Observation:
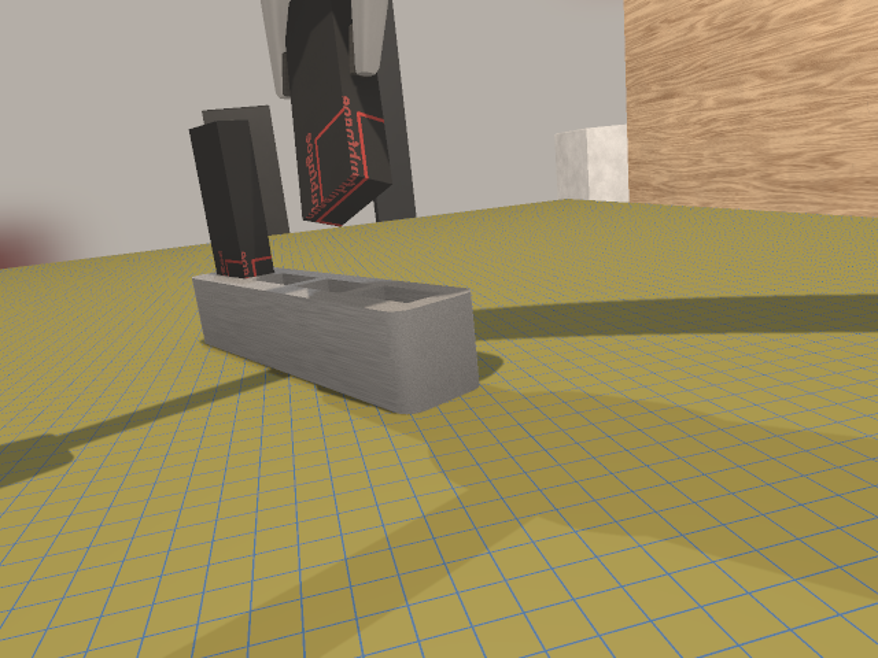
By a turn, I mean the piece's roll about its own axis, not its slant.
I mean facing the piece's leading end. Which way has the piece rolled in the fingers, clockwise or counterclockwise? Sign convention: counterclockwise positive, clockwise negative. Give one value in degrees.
3.9
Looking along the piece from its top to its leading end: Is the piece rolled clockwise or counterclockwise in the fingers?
Clockwise
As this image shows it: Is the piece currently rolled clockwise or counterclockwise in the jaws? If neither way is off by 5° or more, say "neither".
neither
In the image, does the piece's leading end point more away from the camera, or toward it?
Toward
